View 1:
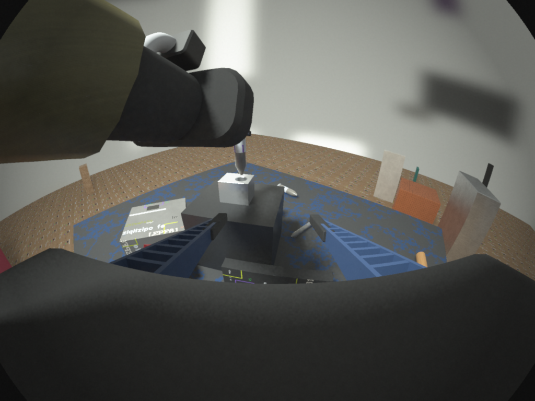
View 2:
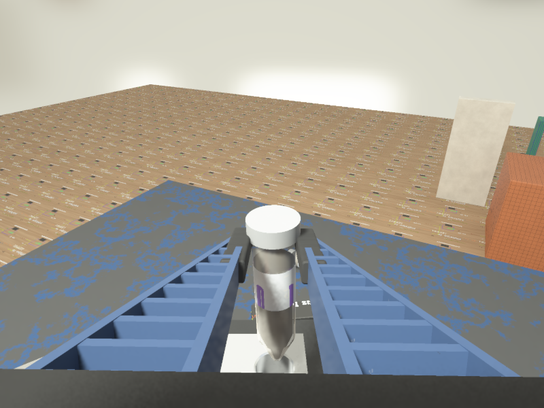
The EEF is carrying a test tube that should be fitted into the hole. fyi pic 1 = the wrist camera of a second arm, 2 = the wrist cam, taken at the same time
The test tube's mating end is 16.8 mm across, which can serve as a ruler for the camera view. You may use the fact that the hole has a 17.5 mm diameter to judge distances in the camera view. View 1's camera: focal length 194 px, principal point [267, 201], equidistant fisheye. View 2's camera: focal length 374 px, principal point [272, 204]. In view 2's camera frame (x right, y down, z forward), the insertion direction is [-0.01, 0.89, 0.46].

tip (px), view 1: [241, 175]
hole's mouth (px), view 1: [241, 178]
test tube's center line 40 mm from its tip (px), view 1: [240, 148]
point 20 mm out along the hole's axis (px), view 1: [240, 166]
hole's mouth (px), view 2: [274, 367]
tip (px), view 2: [276, 357]
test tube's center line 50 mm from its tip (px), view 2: [274, 269]
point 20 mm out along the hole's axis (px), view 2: [274, 335]
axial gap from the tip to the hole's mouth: 6.4 mm
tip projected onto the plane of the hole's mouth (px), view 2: [276, 366]
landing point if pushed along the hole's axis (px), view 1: [241, 178]
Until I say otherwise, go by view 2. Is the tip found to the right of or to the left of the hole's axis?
right
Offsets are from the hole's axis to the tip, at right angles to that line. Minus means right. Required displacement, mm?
1.1 mm
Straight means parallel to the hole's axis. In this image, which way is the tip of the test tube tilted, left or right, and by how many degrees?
Right, 2 degrees
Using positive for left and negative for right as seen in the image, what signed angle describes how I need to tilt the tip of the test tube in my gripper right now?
2°
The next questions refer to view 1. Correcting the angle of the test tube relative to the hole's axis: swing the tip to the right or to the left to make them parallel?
left
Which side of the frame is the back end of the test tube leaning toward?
Left
